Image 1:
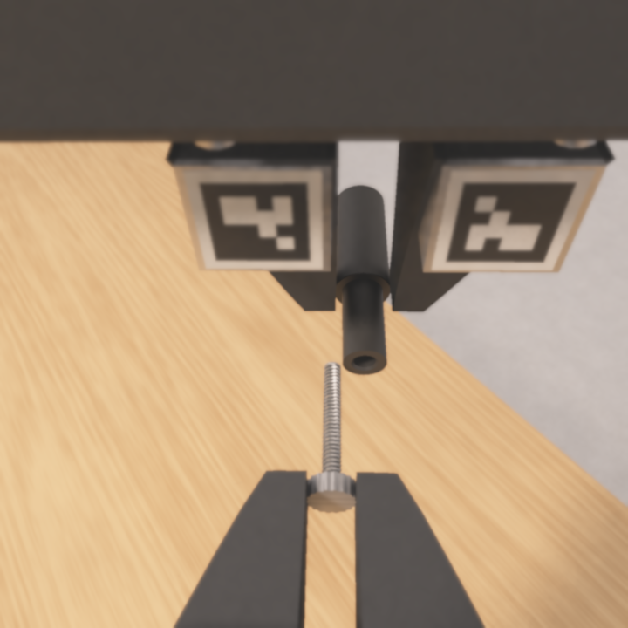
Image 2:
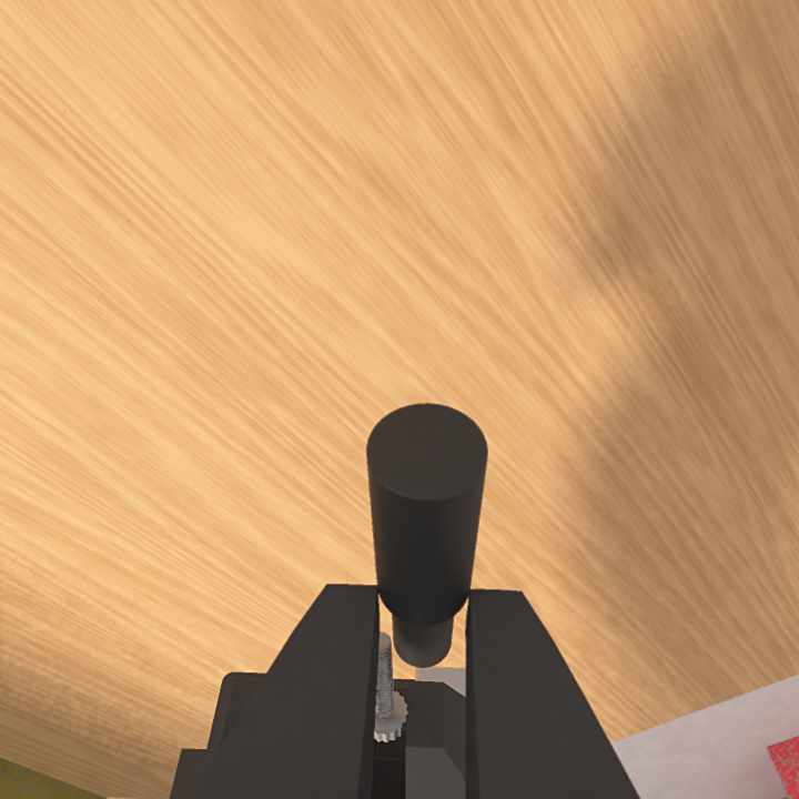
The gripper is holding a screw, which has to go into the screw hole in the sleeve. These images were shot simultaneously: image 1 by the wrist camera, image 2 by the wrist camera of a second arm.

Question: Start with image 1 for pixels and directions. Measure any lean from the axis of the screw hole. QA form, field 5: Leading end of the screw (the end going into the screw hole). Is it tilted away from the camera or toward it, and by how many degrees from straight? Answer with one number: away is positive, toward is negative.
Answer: 6°
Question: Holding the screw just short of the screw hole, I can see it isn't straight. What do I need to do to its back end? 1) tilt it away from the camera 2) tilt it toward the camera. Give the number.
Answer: 1
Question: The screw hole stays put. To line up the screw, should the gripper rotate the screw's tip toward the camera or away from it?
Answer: Rotate the tip 6° toward the camera.
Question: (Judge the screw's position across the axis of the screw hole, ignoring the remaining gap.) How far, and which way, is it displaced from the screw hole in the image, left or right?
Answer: 5.5 mm left
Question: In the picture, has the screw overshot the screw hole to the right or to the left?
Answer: It has overshot to the left.
